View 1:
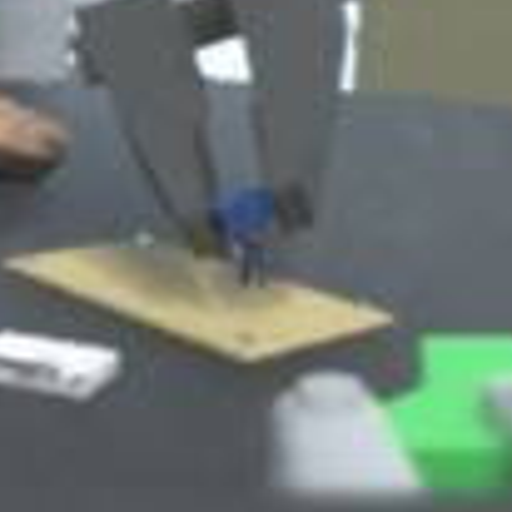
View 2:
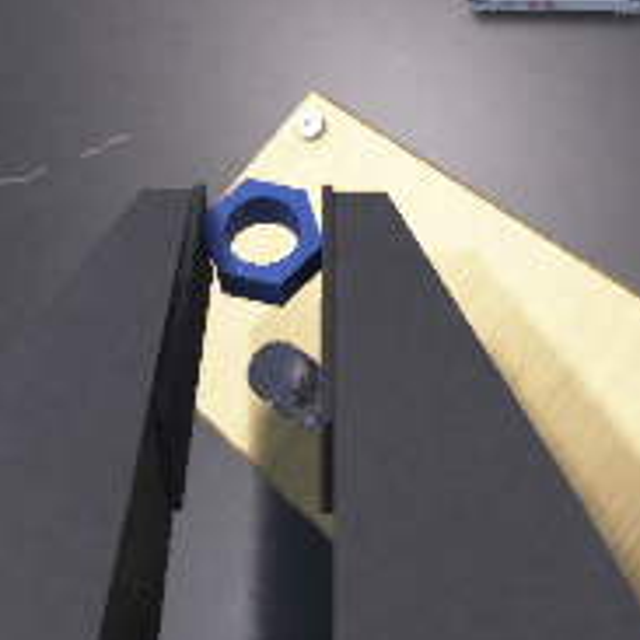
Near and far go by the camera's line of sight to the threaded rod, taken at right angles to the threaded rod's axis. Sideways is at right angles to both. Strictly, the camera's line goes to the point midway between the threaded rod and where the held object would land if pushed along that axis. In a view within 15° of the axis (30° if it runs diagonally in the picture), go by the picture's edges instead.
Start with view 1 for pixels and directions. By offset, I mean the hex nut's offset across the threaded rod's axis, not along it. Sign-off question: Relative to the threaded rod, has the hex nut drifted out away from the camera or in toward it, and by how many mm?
In toward the camera, 13.4 mm
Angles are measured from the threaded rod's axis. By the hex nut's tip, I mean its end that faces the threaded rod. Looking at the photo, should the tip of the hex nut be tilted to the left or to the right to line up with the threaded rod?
To the left.
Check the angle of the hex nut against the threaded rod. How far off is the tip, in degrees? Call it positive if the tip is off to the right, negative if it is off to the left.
+21°
